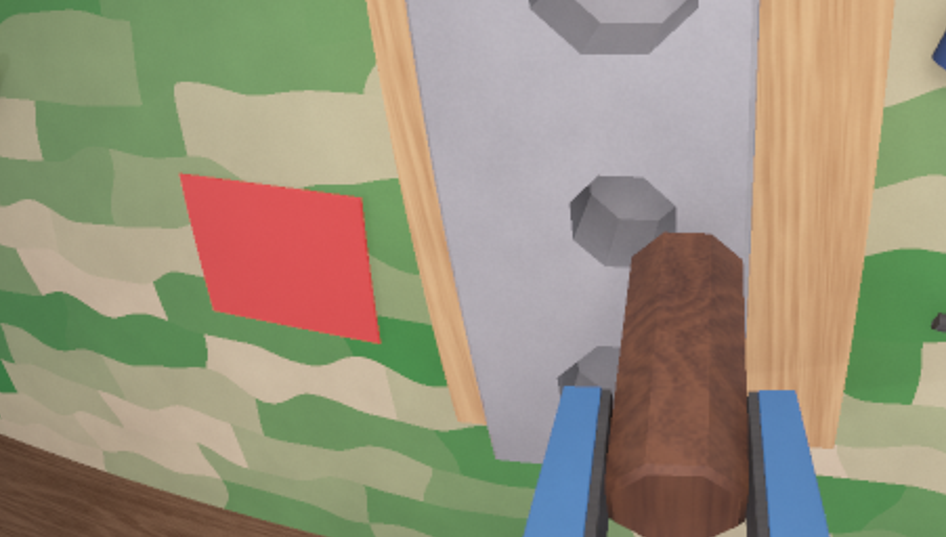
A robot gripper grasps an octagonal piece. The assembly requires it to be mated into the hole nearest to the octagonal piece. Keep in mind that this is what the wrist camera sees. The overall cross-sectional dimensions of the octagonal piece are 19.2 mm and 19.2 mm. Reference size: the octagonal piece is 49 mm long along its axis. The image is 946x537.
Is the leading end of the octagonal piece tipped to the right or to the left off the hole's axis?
Left
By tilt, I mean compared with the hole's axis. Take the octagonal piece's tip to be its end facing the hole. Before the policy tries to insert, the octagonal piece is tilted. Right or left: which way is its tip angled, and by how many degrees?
Left, 5.0 degrees
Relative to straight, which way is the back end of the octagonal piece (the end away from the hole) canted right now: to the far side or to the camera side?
Far side
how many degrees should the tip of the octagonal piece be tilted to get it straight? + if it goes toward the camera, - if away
-5.5°
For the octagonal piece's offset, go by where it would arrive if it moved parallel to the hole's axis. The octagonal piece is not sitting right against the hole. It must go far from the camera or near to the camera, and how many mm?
Near to the camera, by 0.8 mm.
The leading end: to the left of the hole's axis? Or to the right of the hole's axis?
Right
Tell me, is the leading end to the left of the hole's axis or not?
No
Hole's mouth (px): [623, 223]
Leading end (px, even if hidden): [687, 271]
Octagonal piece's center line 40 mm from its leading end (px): [678, 458]
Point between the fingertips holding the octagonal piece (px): [679, 420]
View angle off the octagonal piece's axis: 41.3°
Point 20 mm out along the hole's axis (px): [603, 286]
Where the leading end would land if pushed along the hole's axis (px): [691, 243]
